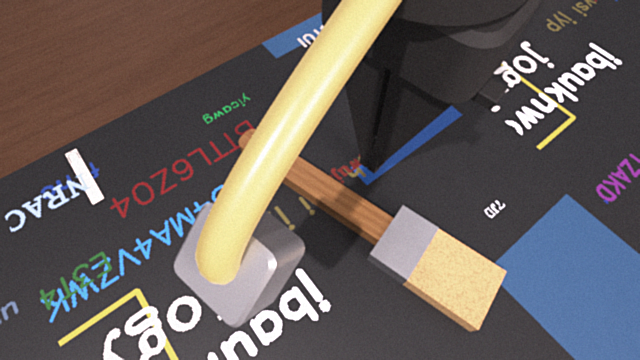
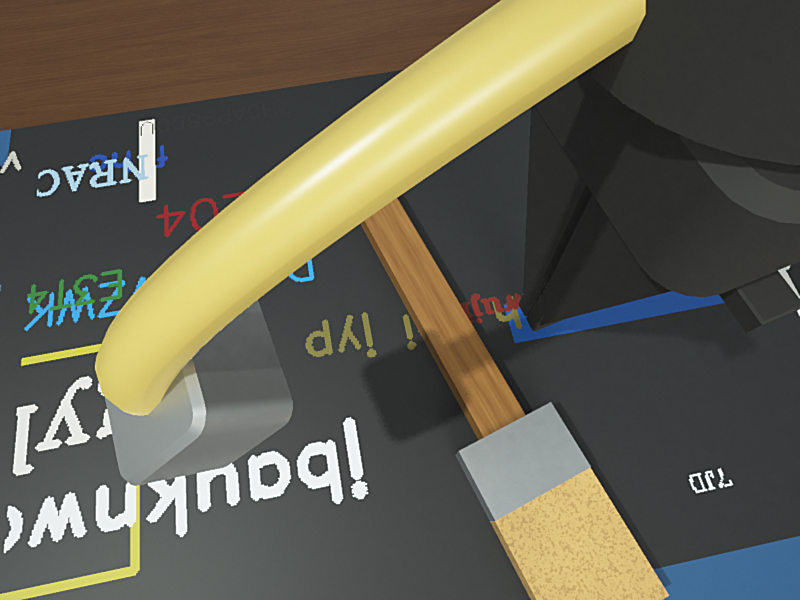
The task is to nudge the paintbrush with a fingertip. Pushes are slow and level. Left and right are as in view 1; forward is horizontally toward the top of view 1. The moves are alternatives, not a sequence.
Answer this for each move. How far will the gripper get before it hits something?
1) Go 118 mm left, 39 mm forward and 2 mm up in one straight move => About 71 mm
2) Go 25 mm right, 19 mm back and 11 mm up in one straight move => All the way
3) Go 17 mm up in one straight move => All the way
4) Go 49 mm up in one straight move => All the way
